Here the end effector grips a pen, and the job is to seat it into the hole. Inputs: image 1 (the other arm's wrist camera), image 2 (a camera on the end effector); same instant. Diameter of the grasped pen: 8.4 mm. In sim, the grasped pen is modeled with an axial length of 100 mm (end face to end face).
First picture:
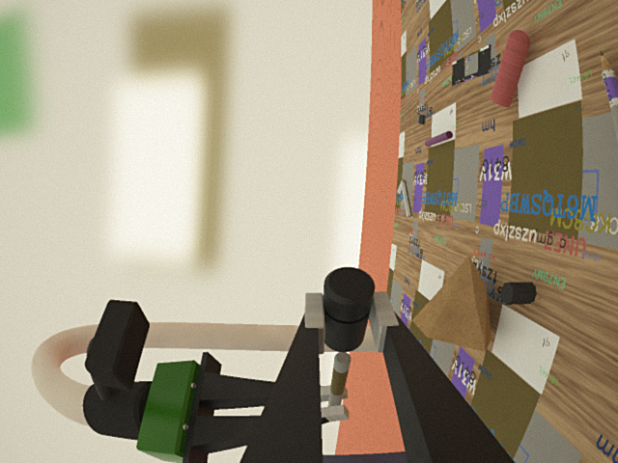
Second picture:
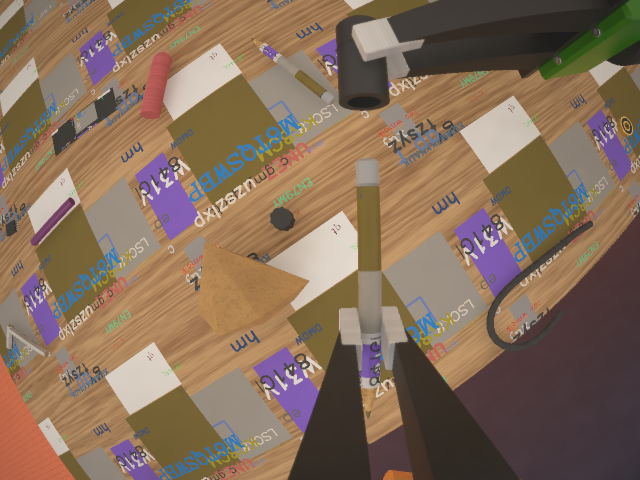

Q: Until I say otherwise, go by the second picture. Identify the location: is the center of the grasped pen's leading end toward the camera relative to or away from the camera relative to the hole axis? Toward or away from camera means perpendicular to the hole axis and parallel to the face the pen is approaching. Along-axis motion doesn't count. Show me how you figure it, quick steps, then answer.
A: The second picture: leading end at (366, 159), hole at (364, 102)
The first picture: leading end at (342, 357), hole at (342, 333)
Let g be the gap along the axis, d the offset away from the second picture's camera, and s the offset to the right in the second picture
s ≈ -0.1 mm
In the second picture it looks 20.8 mm out along the axis: 0.93 g + 0.35 d = 20.8
In the first picture it looks 1.6 mm across the axis (right is positive): 1.0 d + 0.06 s = 1.6
Solving: g = 21.8 mm, d = 1.6 mm
Answer: away
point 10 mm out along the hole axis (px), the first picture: (341, 345)
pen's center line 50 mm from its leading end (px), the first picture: (336, 395)
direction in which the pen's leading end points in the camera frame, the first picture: [0.00, -0.77, -0.64]
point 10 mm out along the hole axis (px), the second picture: (365, 127)
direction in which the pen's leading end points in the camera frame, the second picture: [-0.02, -1.00, -0.03]
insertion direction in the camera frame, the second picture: [-0.02, -1.00, -0.03]
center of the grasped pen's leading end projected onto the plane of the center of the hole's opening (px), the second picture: (364, 103)
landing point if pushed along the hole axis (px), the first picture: (346, 334)
